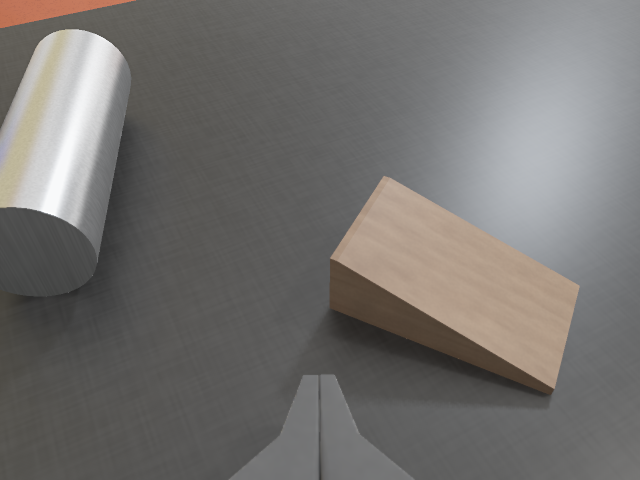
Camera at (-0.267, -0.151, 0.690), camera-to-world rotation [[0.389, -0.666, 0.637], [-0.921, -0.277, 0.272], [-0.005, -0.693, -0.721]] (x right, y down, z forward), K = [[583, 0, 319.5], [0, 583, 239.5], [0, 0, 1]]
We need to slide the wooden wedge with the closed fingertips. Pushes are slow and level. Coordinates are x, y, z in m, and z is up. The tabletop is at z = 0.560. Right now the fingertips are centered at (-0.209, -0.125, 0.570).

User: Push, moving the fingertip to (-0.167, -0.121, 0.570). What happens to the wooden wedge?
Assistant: It slides, and turns clockwise by about 20° (seen from above).

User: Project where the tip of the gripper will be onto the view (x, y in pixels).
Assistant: (365, 270)

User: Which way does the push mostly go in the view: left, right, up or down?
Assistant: up

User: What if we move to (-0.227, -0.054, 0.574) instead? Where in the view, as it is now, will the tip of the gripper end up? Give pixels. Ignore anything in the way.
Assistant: (7, 354)
